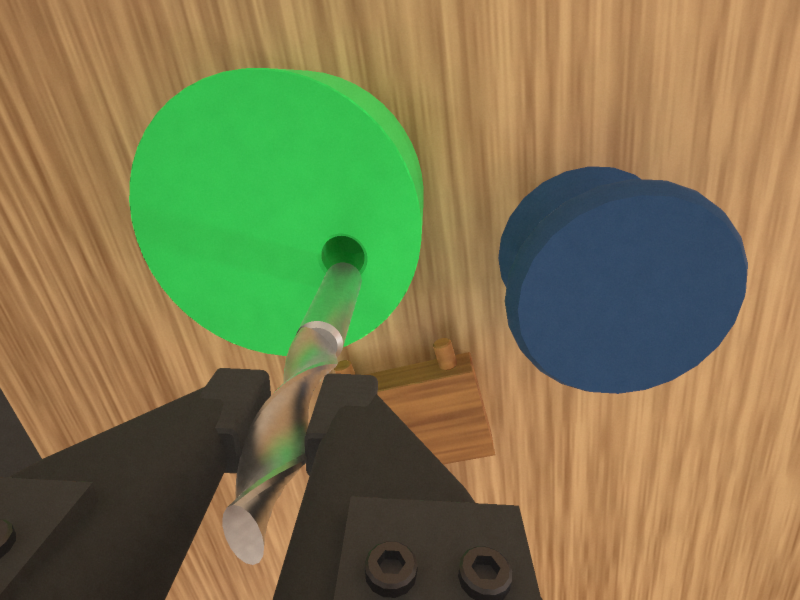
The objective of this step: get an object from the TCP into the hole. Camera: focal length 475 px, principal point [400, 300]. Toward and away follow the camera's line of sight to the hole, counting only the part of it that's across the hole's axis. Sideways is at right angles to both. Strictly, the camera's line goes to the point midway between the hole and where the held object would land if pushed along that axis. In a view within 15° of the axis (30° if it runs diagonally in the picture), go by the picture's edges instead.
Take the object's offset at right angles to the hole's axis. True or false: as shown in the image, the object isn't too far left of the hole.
True
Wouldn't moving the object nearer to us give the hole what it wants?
Yes
